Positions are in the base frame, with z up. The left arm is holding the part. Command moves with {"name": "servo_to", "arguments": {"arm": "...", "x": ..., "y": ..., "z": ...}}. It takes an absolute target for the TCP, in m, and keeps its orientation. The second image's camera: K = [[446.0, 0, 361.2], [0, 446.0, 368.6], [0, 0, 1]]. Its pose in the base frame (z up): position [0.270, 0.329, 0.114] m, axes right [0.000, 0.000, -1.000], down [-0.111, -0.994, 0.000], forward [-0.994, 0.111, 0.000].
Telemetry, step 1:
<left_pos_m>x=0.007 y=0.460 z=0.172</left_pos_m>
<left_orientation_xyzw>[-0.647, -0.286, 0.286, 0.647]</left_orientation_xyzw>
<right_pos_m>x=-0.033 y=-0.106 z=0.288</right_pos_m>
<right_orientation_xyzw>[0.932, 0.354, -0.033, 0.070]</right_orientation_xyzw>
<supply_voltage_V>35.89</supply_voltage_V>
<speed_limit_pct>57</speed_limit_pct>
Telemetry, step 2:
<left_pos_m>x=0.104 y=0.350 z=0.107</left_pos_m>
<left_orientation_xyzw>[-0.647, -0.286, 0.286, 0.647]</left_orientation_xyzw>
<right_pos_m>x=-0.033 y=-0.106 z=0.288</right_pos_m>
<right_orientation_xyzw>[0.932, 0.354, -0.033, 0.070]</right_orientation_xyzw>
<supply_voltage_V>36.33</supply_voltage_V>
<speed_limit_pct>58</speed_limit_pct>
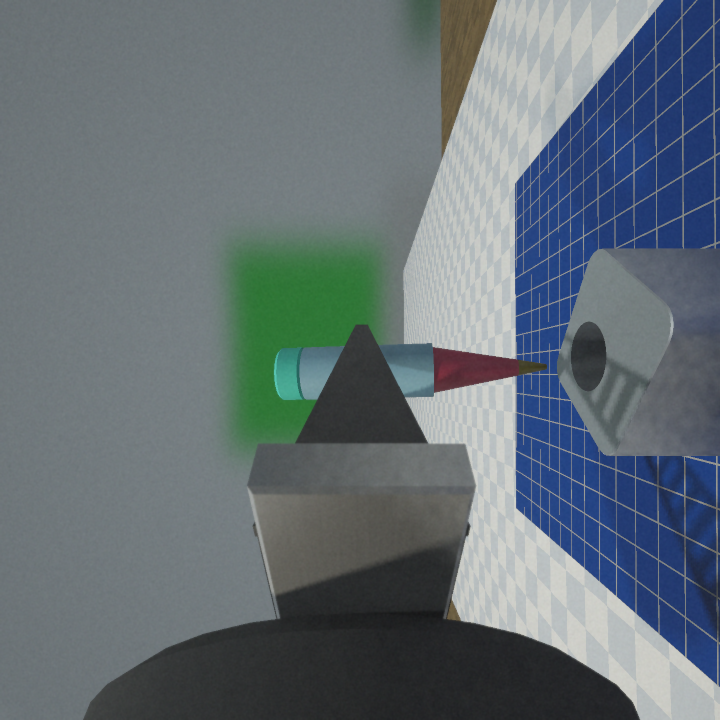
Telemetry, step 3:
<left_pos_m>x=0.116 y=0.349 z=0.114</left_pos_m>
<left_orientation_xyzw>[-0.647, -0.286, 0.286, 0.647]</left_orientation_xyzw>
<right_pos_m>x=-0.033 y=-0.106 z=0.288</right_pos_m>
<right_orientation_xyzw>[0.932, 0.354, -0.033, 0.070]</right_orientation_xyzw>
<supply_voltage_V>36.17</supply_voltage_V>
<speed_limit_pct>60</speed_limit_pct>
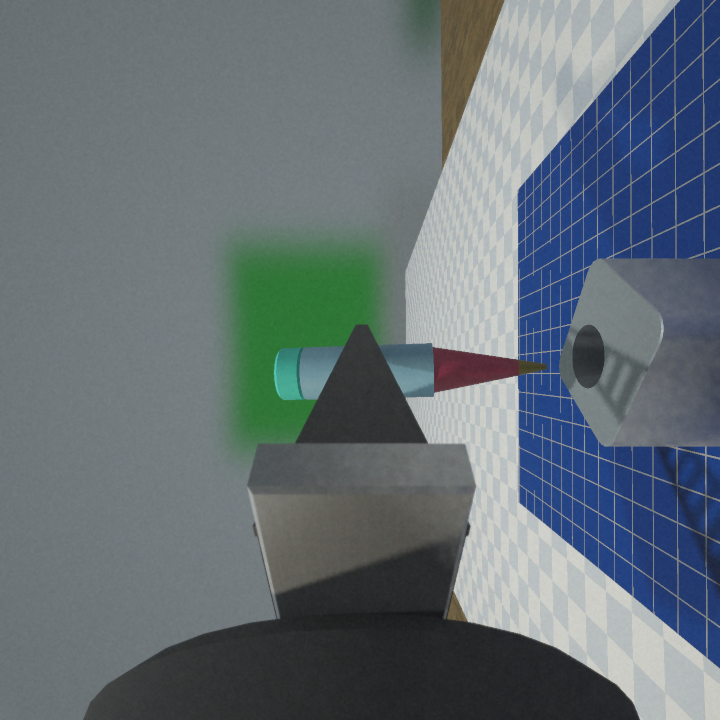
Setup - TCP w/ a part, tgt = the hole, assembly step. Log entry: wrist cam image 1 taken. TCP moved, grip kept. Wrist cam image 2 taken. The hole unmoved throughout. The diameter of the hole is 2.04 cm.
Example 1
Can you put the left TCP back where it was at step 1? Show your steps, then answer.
Now at x=0.116 y=0.349 z=0.114
Move by x=-0.109 y=0.111 z=0.058
x: 0.116 - 0.109 = 0.007
y: 0.349 + 0.111 = 0.460
z: 0.114 + 0.058 = 0.172
Answer: {"name": "servo_to", "arguments": {"arm": "left", "x": 0.007, "y": 0.460, "z": 0.172}}
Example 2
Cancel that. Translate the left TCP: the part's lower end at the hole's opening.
{"name": "servo_to", "arguments": {"arm": "left", "x": 0.118, "y": 0.352, "z": 0.101}}
